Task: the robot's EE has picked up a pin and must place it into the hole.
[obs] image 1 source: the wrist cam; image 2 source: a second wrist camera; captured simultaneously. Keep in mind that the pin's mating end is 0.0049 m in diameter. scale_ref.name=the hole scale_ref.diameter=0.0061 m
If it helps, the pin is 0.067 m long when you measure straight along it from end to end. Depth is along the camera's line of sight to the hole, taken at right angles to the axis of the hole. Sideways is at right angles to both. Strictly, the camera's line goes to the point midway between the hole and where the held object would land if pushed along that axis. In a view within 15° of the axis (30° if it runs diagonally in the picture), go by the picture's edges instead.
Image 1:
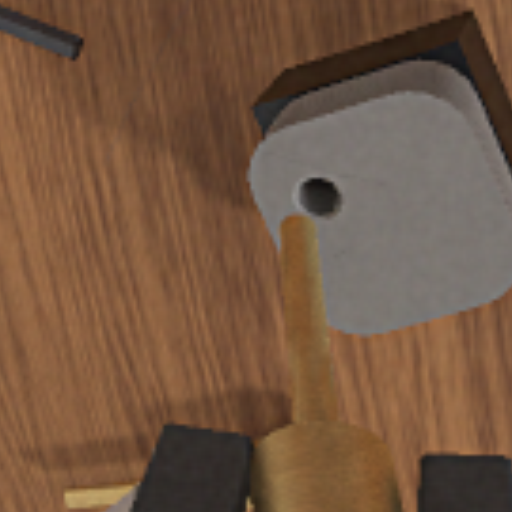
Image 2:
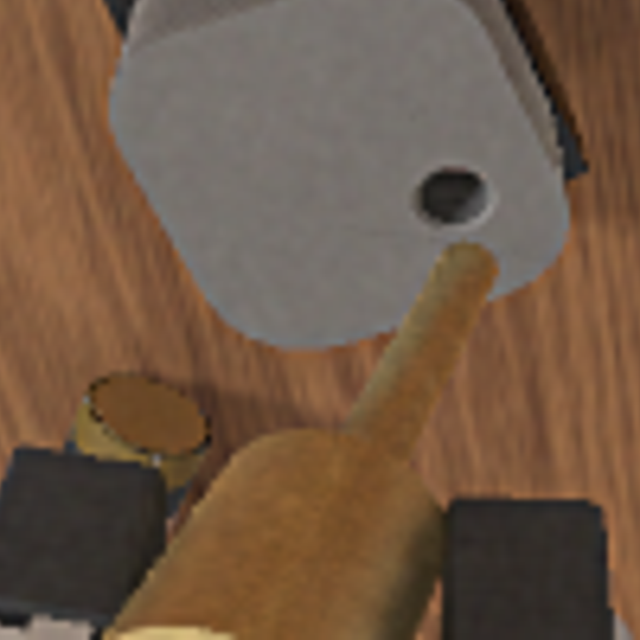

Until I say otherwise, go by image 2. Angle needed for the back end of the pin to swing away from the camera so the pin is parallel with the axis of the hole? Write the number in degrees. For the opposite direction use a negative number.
13
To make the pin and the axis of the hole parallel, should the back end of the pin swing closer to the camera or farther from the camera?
farther
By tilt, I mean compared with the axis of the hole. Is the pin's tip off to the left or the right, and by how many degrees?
The right, 13°
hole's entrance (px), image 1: [317, 198]
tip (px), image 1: [297, 228]
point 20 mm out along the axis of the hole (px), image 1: [289, 258]
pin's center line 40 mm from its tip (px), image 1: [319, 444]
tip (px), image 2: [468, 268]
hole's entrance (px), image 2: [453, 199]
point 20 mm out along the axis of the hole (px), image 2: [463, 335]
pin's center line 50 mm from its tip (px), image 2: [298, 582]
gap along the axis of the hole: 10.6 mm
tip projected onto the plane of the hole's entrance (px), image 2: [462, 199]
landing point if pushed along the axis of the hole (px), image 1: [312, 198]
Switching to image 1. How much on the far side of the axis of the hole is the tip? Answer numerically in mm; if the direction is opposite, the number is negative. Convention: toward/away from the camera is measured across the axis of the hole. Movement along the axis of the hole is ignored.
0.3
